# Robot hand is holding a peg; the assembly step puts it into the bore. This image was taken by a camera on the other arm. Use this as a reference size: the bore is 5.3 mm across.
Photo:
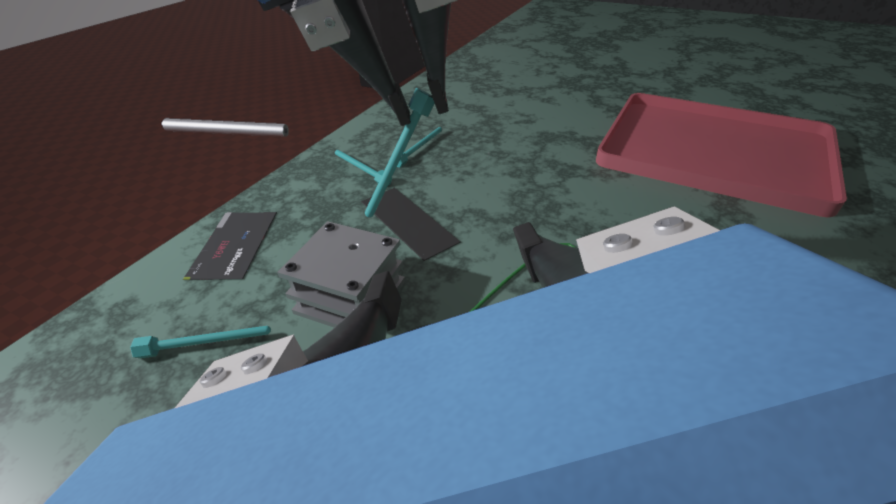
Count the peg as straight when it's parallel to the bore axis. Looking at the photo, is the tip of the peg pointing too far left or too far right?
It's pointing too far left.
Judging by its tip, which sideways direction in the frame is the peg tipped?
Left
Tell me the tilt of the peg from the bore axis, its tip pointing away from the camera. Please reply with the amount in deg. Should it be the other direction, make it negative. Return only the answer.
-10
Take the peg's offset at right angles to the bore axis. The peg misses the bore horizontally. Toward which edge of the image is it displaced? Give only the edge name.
right
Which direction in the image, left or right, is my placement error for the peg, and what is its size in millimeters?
Right, 11.2 mm
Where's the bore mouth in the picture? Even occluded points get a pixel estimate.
[353, 246]
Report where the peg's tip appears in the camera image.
[367, 216]
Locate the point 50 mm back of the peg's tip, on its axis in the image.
[406, 135]
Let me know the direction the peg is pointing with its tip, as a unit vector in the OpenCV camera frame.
[-0.46, 0.82, 0.35]
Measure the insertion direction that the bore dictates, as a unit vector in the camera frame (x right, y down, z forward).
[0.03, 0.75, 0.66]
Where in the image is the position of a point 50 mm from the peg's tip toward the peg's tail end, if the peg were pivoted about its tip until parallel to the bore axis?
[352, 133]
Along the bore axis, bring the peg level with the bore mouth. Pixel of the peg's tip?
[373, 245]
